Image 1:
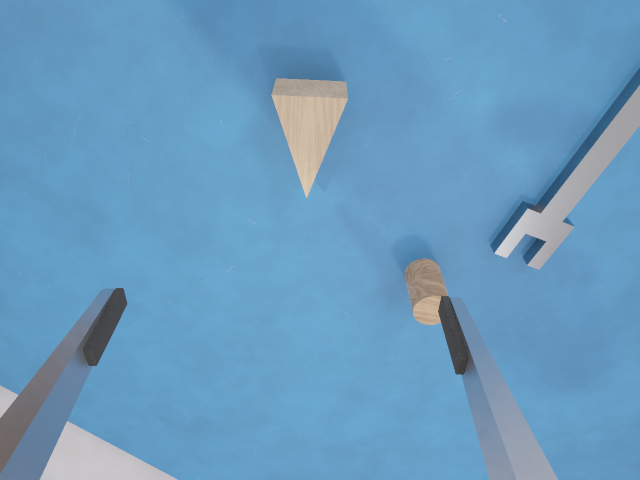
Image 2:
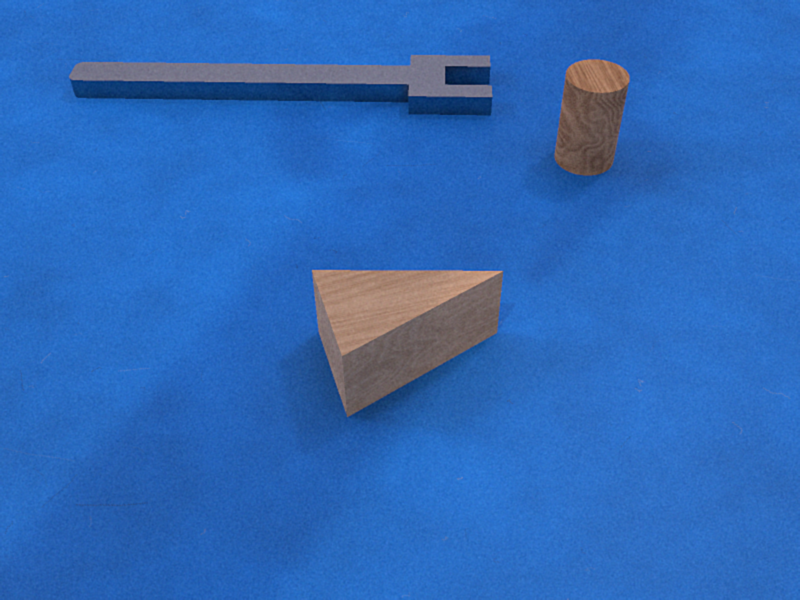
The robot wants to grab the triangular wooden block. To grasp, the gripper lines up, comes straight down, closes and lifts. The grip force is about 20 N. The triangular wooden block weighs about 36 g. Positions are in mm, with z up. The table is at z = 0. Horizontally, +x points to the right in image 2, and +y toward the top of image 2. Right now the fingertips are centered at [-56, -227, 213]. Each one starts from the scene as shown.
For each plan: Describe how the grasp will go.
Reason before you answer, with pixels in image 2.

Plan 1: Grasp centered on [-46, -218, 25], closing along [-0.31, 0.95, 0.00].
Open fingertips: [346, 233] and [424, 412]
Their height above the table: 25 mm
Way in: clear.
The fingers overlap it by 11 mm from their tips.
Width at the pads: 33 mm
Once gripped, the pads press on it about 20° from head-on.
Weight: about 36 g
Center of mass: [387, 329], 2 mm horizontally from the middle of where it's gripped
The pads can hold that.
Answer: It's held firmly, and lifts cleanly.

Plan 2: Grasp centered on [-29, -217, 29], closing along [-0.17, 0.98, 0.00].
Open fingertips: [401, 223] and [452, 408]
Their height above the table: 29 mm
Way in: clear.
The fingers overlap it by 7 mm from their tips.
Width at the pads: 23 mm
Once gripped, the pads press on it about 20° from head-on.
Weight: about 36 g
Center of mass: [387, 329], 15 mm horizontally from the middle of where it's gripped
The pads can hold that.
Answer: It's held firmly, and lifts cleanly.

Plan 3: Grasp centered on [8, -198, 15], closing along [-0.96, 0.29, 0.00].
Open fingertips: [395, 273] and [636, 320]
Their height above the table: 15 mm
Way in: clear.
Between the pads: nothing. They close 5 mm to the side of it.
Answer: The fingers miss it, and close on air.
